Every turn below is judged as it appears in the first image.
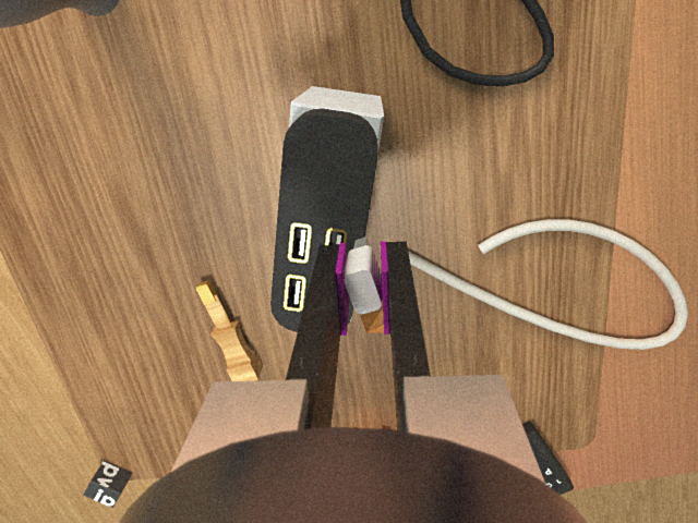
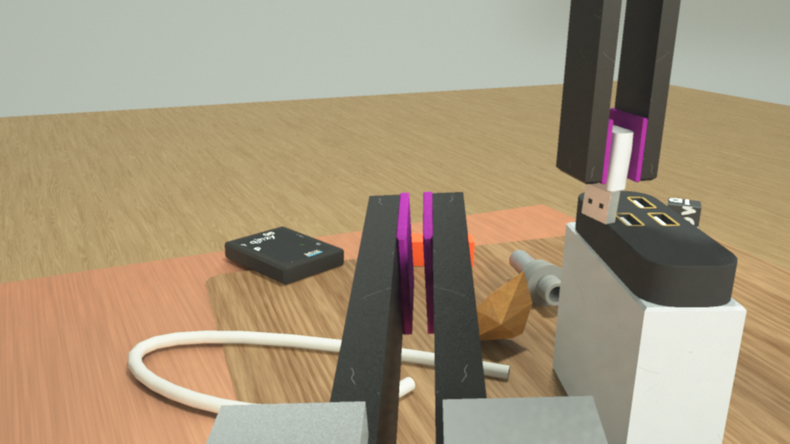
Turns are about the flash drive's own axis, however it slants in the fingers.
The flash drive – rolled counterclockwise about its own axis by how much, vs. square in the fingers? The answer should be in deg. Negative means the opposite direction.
15
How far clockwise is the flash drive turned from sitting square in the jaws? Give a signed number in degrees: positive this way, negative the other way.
-15
